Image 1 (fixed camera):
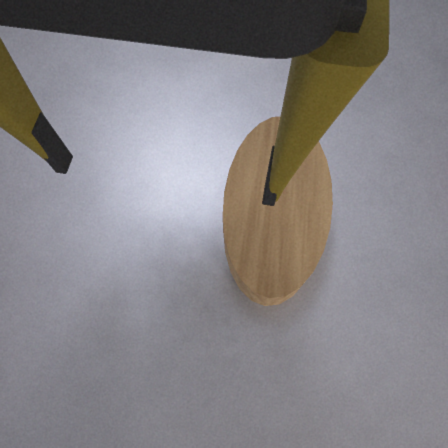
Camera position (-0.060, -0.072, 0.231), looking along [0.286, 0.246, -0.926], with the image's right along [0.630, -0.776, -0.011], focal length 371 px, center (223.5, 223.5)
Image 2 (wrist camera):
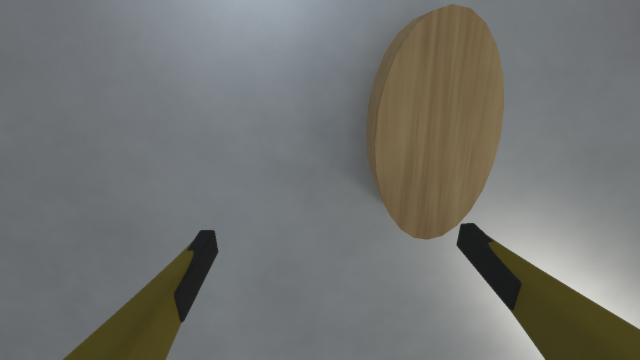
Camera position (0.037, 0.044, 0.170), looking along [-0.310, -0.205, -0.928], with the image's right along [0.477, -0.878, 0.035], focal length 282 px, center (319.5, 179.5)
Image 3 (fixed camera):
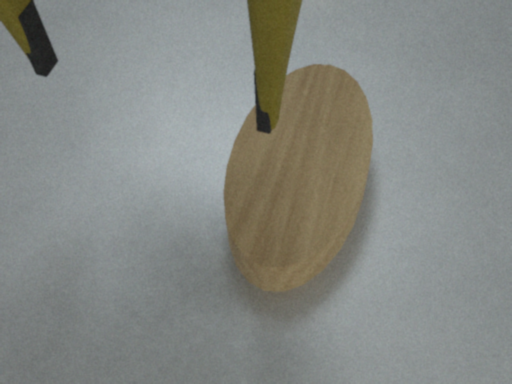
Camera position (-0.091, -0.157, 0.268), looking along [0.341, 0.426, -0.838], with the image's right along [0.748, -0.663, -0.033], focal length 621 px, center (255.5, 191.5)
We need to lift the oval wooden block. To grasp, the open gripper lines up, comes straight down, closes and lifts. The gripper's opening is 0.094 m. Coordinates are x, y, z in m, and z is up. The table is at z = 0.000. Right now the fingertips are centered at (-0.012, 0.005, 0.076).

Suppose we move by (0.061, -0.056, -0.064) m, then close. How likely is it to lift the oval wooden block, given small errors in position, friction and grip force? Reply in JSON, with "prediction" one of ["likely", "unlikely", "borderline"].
{"prediction": "unlikely"}

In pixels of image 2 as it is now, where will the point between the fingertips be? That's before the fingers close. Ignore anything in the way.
(465, 132)
